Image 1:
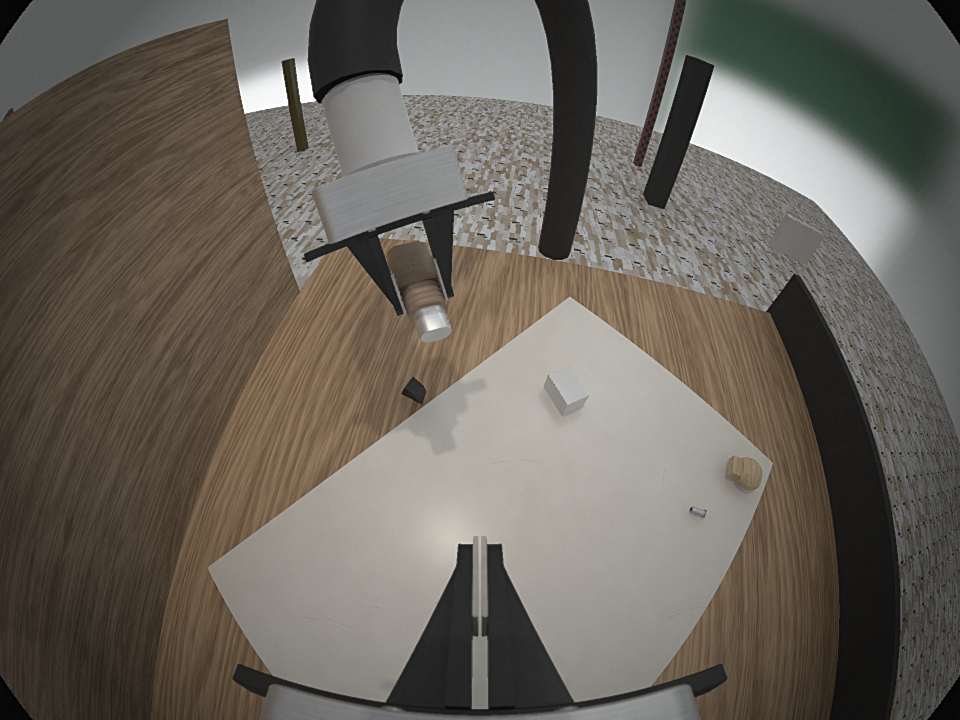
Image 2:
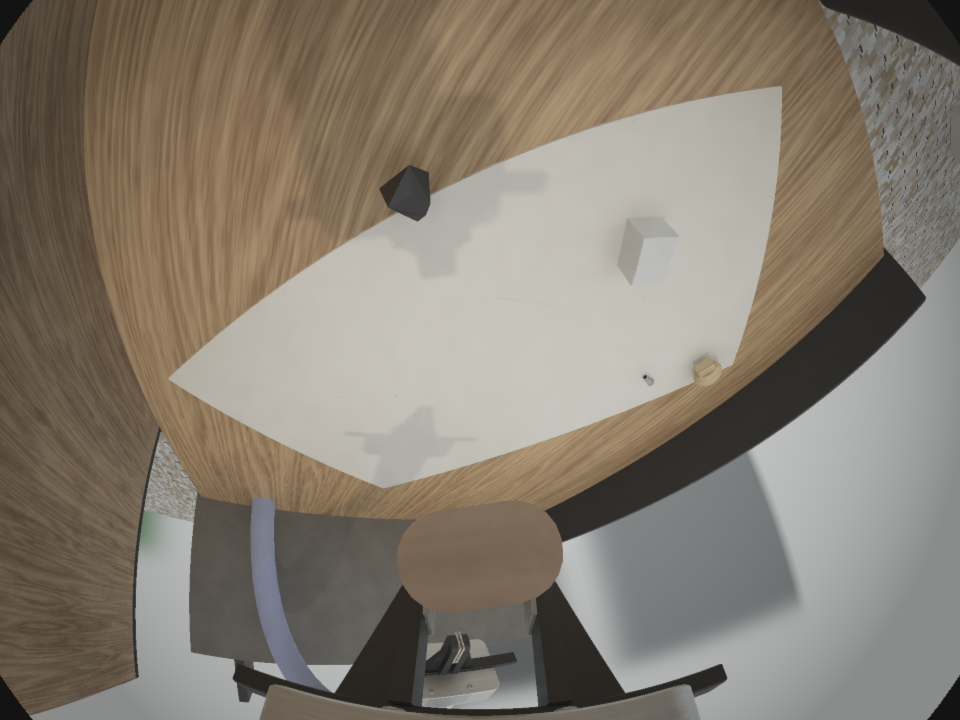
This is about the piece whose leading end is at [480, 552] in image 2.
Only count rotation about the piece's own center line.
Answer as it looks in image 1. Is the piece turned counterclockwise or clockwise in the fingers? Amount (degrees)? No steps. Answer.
9° clockwise
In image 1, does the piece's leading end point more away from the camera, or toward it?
Toward
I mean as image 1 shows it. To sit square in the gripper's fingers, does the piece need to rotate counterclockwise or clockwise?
Counterclockwise
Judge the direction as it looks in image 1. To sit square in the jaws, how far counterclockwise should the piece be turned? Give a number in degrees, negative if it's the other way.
9
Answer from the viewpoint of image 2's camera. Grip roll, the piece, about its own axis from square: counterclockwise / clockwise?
Counterclockwise
